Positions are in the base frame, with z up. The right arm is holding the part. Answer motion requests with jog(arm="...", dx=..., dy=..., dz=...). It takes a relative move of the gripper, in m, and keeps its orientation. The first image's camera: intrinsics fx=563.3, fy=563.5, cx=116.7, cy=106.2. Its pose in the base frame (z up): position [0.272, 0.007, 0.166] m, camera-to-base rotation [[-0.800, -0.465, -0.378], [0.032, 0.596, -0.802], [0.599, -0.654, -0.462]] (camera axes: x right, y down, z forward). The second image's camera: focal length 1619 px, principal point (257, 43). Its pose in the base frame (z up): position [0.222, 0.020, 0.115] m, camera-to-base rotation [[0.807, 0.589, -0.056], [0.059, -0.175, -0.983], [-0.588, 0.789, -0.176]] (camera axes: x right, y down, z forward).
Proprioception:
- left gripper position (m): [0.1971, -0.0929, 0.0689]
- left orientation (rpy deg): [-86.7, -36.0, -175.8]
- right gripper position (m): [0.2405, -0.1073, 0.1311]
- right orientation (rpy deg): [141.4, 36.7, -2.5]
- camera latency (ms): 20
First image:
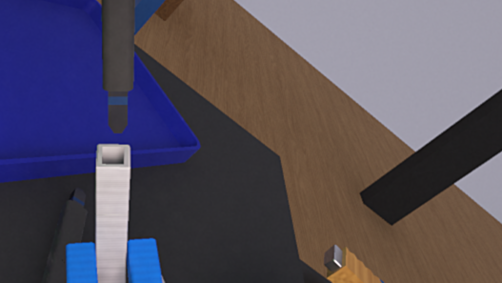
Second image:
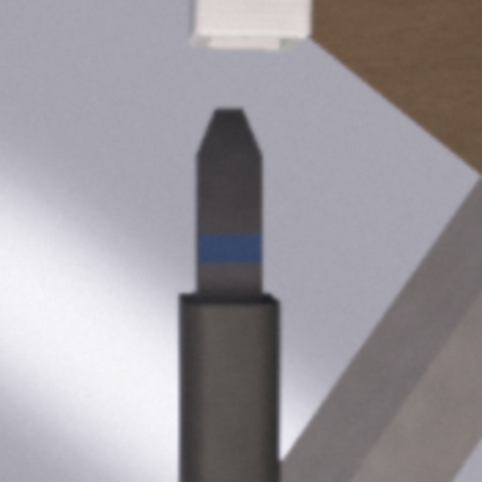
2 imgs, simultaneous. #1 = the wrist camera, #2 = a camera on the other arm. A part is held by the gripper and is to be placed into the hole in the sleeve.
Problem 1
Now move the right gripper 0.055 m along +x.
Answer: jog(arm="right", dx=0.0550, dy=0.0000, dz=0.0000)
